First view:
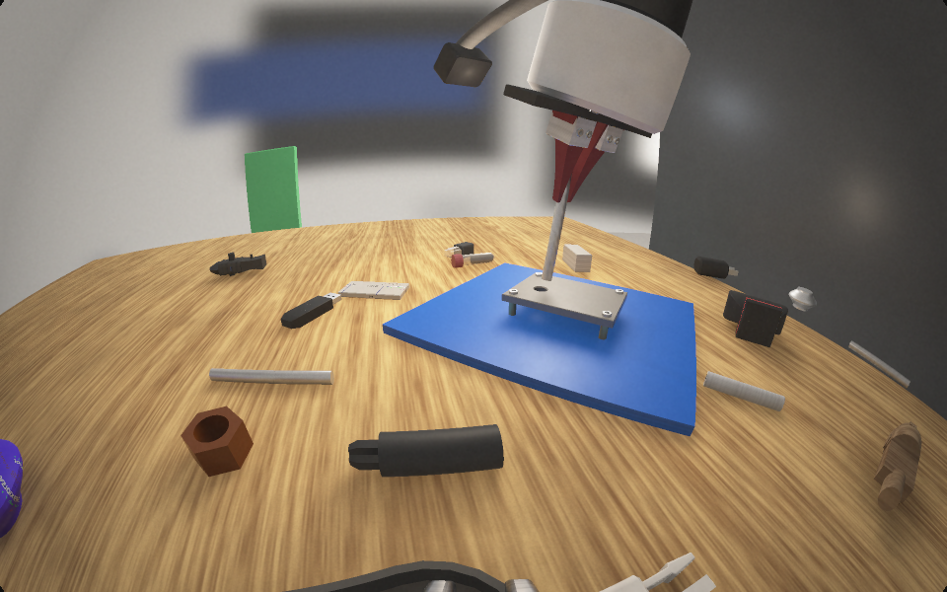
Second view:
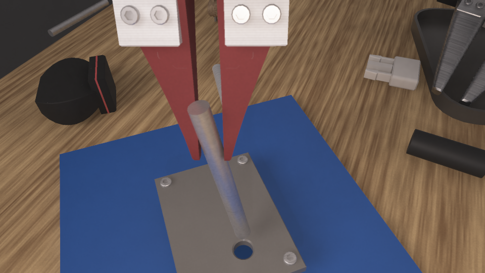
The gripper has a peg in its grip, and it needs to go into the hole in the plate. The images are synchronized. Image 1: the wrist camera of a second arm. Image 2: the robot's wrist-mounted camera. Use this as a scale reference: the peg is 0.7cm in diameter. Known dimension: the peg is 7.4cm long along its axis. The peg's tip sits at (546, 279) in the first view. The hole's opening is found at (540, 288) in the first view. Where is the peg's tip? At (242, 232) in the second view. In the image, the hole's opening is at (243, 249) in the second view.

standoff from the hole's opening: 7.8 mm

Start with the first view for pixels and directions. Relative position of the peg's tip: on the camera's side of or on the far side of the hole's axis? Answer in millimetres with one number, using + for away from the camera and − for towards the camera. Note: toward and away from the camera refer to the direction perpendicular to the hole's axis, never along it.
-2.7

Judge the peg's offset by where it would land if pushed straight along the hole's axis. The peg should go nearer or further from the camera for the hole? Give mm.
Further, 2.7 mm.
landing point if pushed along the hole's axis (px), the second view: (243, 240)
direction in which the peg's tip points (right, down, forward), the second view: [0.19, 0.70, 0.69]

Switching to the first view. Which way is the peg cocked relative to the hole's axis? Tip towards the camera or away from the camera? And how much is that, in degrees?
7° towards

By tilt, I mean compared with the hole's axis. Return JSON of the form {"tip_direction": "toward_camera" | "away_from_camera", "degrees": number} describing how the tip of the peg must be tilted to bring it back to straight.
{"tip_direction": "away_from_camera", "degrees": 7}
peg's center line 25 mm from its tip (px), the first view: (554, 242)
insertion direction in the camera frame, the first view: [-0.01, 0.93, 0.37]
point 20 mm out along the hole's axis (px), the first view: (543, 260)
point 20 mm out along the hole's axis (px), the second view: (242, 226)
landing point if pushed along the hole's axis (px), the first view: (545, 290)

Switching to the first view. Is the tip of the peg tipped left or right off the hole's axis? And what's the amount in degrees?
7° left

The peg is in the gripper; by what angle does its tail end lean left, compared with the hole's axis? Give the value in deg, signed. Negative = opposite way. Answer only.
-7
